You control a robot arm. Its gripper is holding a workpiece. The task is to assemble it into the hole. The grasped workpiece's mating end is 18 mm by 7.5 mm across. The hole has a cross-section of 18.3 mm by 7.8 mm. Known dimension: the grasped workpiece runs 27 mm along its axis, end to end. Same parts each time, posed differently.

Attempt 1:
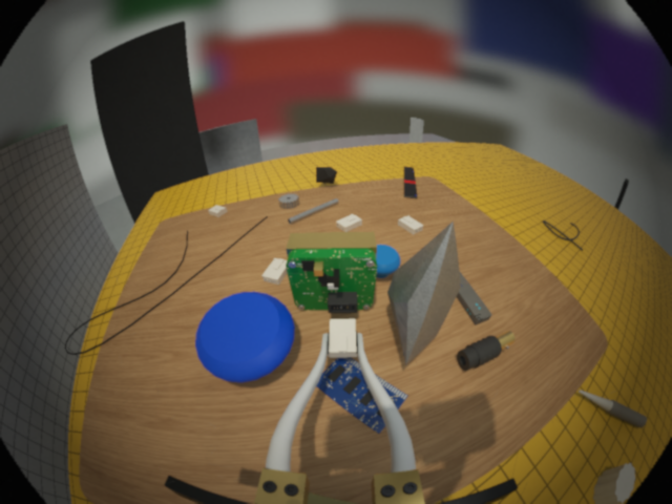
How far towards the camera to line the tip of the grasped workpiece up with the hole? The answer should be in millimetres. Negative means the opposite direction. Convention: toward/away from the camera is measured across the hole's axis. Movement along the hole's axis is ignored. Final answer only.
0.0
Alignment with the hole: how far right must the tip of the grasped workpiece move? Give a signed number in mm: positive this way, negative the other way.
0.0
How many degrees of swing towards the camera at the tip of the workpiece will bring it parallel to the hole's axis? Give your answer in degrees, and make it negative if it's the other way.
0
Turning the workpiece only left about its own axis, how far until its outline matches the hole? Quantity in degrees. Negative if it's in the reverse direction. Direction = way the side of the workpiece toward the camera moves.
0
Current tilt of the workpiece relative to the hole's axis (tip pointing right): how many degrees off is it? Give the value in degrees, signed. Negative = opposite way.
0
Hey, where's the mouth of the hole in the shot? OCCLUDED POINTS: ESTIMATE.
(342, 308)
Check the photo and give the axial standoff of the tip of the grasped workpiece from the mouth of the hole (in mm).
11.9 mm

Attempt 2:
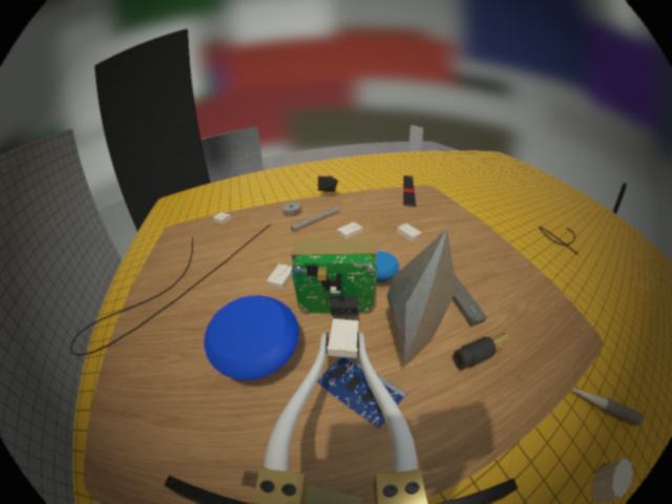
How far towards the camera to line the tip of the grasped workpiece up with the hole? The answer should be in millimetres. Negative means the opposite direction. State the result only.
-7.8
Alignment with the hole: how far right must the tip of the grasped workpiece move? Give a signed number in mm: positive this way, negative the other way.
-0.8
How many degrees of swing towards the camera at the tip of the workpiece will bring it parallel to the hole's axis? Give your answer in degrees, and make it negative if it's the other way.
+5
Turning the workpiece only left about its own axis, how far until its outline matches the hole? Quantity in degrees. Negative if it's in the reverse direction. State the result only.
+2
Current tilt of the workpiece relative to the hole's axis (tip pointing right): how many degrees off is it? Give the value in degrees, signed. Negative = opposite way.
+5
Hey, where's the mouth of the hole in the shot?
(344, 311)
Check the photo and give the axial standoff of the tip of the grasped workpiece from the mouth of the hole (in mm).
17.4 mm

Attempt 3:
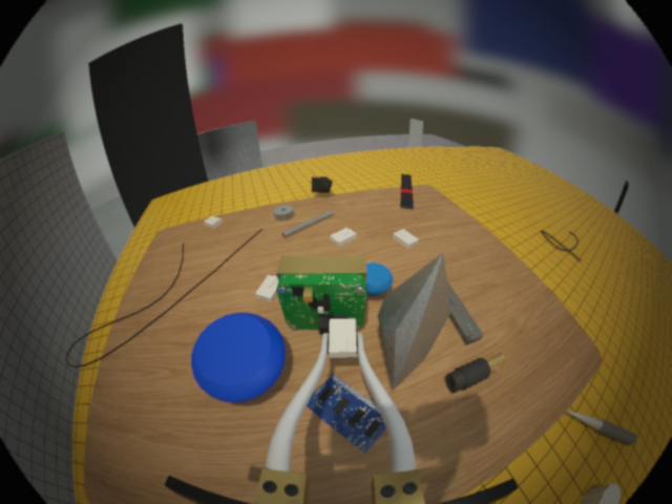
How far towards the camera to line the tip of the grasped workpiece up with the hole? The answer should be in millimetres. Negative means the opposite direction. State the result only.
-13.6
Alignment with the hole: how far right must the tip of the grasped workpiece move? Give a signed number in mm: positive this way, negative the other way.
-7.1
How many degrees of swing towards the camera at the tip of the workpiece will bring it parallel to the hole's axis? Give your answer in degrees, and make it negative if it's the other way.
0
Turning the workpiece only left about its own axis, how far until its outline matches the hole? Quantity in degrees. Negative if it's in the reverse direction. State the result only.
0
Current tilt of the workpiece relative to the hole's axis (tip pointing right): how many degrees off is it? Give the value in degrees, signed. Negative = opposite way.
0
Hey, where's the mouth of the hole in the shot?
(333, 331)
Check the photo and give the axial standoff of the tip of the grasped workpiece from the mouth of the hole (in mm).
0.2 mm

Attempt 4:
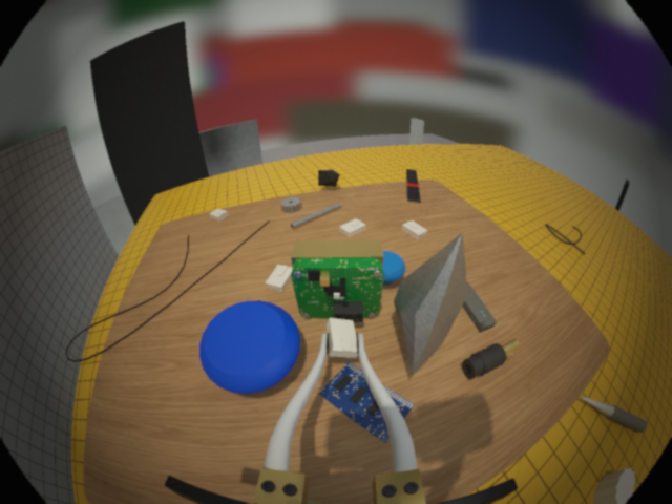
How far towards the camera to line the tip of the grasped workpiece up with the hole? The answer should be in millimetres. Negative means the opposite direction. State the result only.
-2.8
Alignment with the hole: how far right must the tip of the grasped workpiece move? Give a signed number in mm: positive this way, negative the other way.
+6.6
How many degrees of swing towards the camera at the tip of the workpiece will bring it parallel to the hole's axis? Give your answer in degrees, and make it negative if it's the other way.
+2
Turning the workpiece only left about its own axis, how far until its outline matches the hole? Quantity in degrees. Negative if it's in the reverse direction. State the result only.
+22
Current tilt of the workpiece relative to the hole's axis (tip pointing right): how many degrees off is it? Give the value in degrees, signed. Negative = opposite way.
-8
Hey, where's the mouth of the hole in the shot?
(348, 318)
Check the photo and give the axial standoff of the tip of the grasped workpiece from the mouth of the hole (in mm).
5.7 mm

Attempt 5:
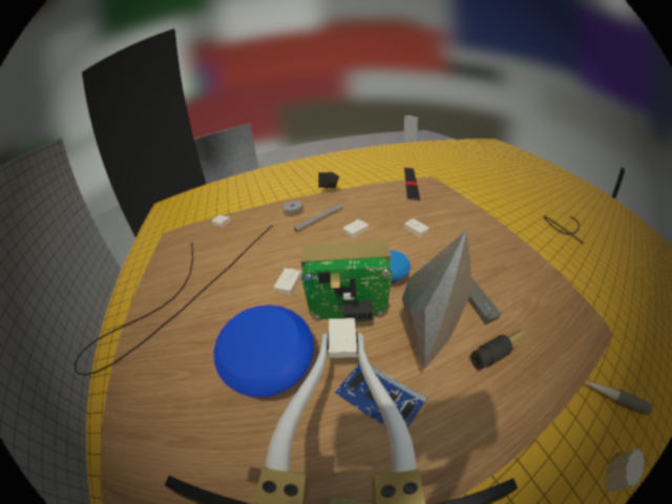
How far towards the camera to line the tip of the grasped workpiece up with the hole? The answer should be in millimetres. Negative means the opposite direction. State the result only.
-7.6
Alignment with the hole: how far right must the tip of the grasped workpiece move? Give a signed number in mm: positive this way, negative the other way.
+13.0
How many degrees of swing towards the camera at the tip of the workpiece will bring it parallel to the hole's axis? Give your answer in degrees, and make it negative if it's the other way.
0
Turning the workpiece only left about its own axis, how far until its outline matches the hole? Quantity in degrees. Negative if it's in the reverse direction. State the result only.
+2
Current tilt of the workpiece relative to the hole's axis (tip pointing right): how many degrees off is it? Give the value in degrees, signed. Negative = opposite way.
0
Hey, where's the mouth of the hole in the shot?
(358, 317)
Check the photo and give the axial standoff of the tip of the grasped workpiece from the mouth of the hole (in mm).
8.2 mm

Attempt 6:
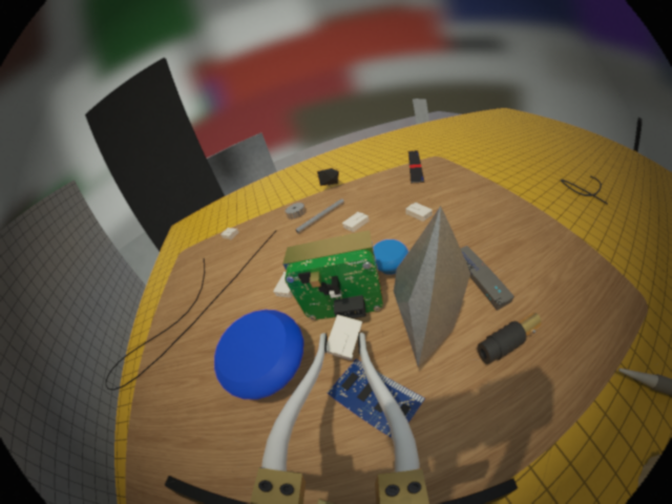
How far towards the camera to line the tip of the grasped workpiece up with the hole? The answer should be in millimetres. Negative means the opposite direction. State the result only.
-1.9
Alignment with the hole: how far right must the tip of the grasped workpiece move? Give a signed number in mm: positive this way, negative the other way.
+0.4
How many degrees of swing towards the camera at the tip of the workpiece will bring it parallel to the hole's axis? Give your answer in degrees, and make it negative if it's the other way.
-12
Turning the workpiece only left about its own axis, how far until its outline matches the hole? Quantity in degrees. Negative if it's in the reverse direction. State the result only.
+13
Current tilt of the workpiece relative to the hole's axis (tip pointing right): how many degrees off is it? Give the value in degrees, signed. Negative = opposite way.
+18
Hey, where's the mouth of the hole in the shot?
(350, 314)
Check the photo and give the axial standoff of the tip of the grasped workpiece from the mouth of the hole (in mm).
6.3 mm
